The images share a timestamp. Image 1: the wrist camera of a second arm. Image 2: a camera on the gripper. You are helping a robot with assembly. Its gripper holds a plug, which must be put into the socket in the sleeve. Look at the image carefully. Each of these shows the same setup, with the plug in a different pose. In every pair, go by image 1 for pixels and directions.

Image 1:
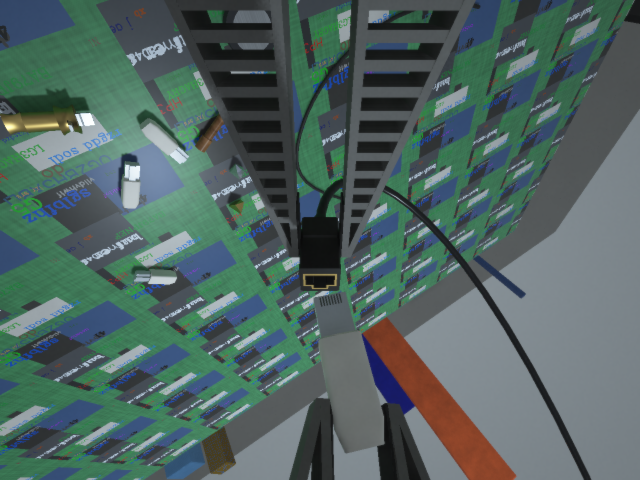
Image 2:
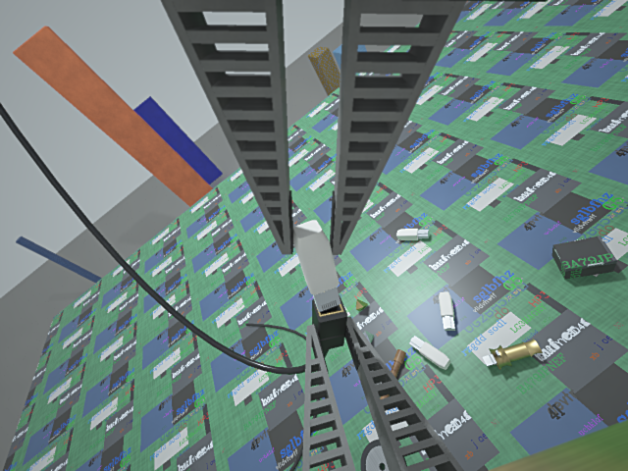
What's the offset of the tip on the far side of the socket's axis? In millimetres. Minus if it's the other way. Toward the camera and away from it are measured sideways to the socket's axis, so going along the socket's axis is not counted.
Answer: -6.3
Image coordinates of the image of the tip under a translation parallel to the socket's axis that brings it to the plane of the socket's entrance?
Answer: [328, 270]
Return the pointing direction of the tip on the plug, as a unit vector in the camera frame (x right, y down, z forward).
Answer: [-0.20, -0.81, 0.55]

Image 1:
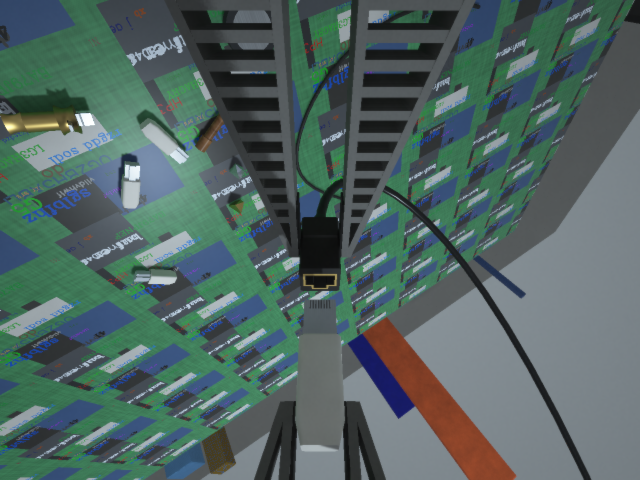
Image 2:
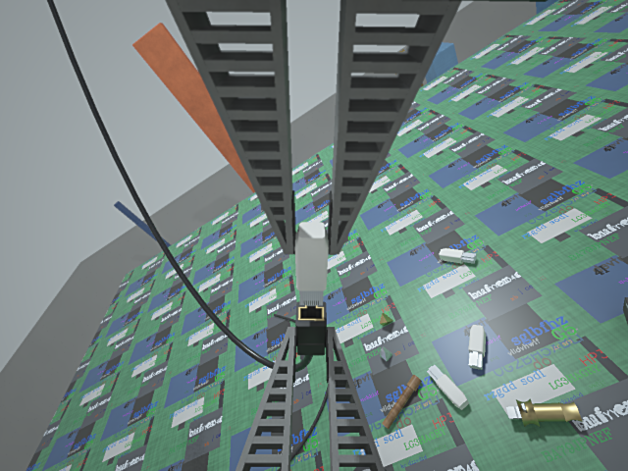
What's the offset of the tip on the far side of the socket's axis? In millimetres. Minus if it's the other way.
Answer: 0.0
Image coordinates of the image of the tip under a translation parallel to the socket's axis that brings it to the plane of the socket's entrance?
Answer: [319, 280]
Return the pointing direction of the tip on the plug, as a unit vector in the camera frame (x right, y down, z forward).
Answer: [0.00, -0.74, 0.67]

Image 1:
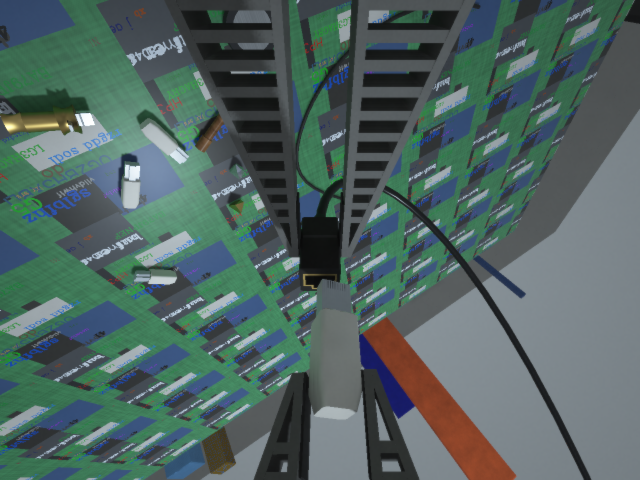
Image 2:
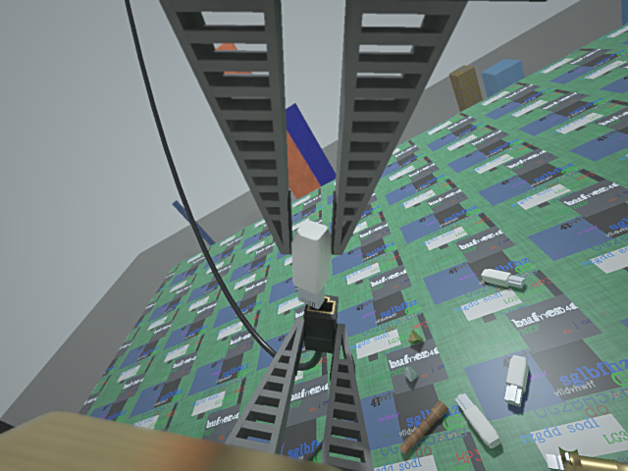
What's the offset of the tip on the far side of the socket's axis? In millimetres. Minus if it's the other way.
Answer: +0.8
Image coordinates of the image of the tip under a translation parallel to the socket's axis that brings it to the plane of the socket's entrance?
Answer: [333, 281]
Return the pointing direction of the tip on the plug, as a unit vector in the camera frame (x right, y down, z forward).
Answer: [0.02, -0.71, 0.70]
